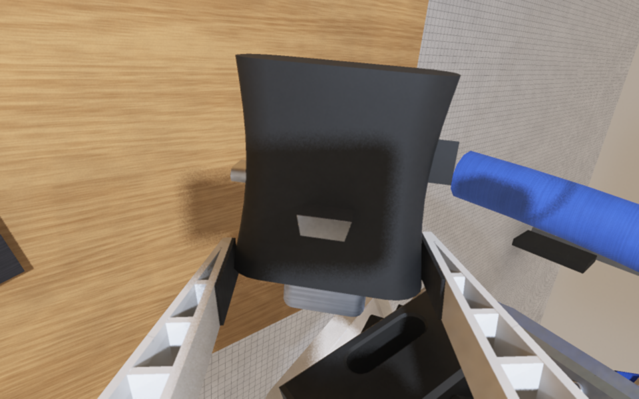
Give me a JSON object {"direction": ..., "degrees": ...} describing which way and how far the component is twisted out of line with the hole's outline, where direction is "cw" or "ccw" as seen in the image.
{"direction": "cw", "degrees": 41}
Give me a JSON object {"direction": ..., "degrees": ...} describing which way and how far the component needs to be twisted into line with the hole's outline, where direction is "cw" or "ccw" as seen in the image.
{"direction": "ccw", "degrees": 41}
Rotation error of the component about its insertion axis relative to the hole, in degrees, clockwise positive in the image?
+41
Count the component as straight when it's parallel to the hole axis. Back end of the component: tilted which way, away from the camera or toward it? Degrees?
Away from the camera, 8°
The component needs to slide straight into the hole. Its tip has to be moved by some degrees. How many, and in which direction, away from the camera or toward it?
8 degrees, away from the camera.
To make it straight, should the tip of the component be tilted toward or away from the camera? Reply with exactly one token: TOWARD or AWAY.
AWAY
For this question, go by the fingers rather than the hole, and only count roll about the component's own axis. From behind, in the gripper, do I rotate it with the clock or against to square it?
against
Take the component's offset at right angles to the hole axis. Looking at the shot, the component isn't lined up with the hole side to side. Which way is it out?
Left
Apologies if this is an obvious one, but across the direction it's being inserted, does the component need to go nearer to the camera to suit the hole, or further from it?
nearer
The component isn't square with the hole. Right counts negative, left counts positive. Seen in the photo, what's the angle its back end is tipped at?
-17°
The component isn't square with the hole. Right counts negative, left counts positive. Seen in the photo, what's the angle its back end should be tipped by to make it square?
17°
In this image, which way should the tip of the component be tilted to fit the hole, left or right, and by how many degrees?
Right, 17 degrees
